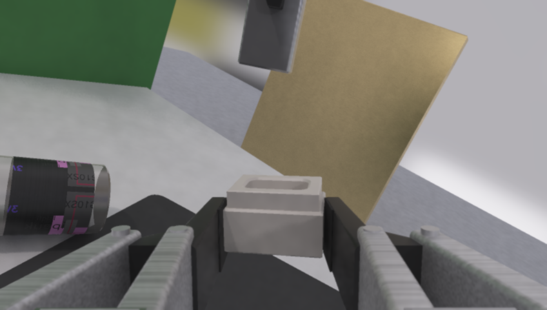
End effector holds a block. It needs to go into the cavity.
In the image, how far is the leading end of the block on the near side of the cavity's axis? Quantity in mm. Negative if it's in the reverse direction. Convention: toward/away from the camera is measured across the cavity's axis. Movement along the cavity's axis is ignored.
-4.1
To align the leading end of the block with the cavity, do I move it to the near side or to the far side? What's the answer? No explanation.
Near side
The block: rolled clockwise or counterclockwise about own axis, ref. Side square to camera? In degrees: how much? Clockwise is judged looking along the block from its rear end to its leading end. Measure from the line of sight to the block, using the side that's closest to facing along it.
Clockwise, 11°
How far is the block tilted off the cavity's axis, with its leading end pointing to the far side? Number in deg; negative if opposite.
1
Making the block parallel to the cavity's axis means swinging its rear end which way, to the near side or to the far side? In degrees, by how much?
Far side, 1°
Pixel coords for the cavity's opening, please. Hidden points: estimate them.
[276, 183]
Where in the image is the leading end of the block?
[264, 69]
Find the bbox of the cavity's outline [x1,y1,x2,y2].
[242, 177, 309, 189]
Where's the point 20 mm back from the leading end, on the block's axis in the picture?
[275, 12]
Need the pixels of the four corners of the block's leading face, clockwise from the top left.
[238, 63], [287, 73], [289, 74], [244, 64]
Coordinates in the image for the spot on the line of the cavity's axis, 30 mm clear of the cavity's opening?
[275, 104]
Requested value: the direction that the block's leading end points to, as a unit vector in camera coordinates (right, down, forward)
[-0.19, 0.95, 0.23]
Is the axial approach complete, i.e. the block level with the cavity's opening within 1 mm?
No
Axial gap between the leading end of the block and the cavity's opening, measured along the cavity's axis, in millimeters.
43.0 mm
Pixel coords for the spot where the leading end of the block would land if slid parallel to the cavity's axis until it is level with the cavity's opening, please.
[267, 180]
